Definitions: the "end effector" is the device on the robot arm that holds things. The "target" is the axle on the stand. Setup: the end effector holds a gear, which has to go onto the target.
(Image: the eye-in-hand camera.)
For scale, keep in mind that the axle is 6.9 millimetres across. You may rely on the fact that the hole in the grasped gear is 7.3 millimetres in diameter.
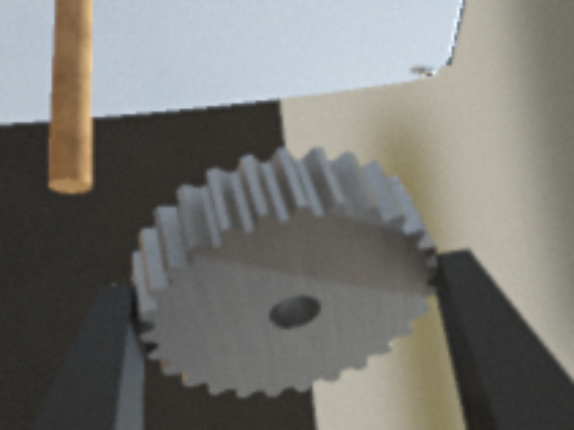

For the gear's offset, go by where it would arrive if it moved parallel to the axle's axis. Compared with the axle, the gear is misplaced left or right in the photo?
Right
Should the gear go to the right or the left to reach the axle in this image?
The left
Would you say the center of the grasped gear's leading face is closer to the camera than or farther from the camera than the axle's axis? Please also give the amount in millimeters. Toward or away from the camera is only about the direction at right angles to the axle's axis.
closer, 9.4 mm
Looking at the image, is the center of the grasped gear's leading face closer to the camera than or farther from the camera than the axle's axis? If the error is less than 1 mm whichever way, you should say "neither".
closer
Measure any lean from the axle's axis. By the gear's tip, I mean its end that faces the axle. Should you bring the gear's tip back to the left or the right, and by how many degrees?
The right, 5°
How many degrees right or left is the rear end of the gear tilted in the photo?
5° right.
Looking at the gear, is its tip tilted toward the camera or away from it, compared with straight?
away
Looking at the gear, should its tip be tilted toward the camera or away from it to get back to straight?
toward
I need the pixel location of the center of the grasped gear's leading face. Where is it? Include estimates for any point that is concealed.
(277, 255)
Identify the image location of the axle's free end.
(70, 185)
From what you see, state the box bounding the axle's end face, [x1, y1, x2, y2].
[48, 178, 91, 192]
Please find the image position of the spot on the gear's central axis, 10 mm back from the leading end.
(293, 307)
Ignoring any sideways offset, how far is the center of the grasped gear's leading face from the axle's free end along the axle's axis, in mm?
15.3 mm
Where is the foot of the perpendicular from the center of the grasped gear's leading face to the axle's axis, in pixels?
(70, 277)
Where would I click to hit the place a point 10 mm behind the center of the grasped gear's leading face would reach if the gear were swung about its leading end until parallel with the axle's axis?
(283, 321)
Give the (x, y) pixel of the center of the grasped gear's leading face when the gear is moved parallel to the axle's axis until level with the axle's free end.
(267, 159)
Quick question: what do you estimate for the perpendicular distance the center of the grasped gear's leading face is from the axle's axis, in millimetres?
32.1 mm
